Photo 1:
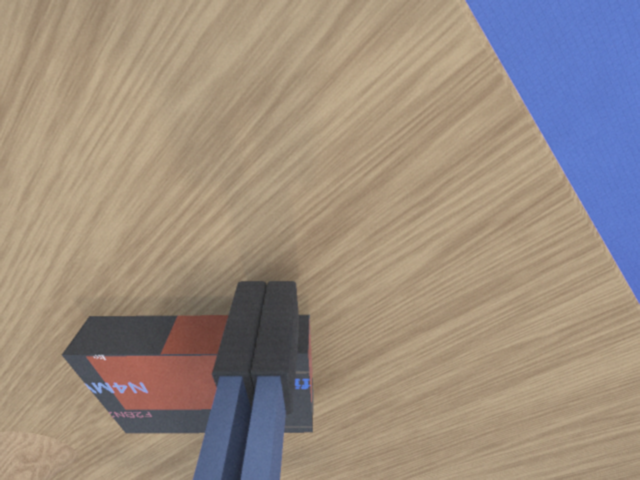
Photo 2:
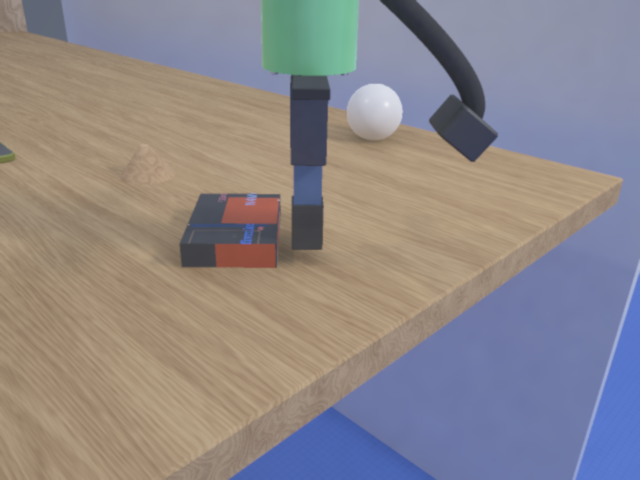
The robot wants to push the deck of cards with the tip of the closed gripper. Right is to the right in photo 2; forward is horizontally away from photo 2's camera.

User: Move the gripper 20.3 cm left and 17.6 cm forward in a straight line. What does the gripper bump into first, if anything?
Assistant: The deck of cards
